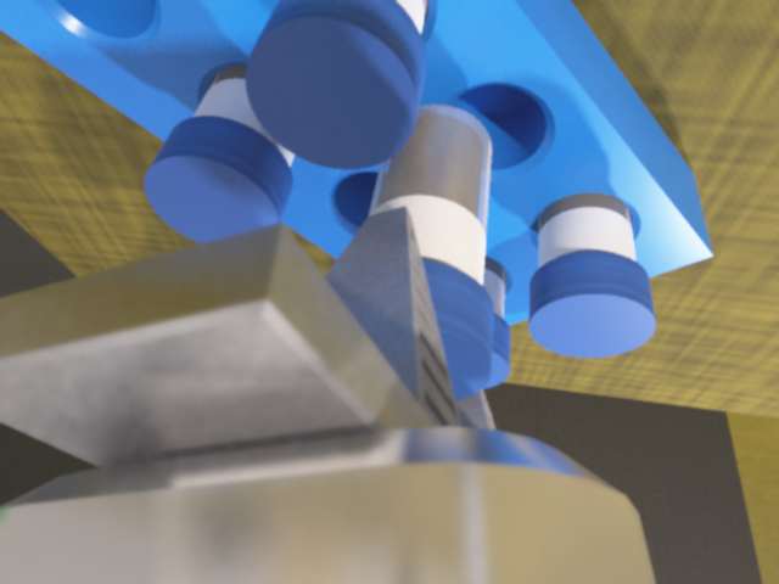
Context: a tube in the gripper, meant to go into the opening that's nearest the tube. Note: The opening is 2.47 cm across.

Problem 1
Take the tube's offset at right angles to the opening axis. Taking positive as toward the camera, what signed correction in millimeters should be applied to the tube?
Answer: -1.7 mm
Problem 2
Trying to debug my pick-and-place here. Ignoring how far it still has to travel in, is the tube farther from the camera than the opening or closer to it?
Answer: Closer
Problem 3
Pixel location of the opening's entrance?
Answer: [492, 136]
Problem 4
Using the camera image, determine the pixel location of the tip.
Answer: [438, 146]
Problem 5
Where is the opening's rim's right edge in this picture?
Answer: [545, 140]
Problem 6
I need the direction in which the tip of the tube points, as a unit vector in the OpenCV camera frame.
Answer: [0.15, -0.81, 0.56]
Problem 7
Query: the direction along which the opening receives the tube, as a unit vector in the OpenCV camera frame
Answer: [0.15, -0.81, 0.56]
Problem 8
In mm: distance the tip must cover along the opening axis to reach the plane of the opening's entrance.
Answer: 7.2 mm
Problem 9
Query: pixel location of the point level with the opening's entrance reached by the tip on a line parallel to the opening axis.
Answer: [441, 126]
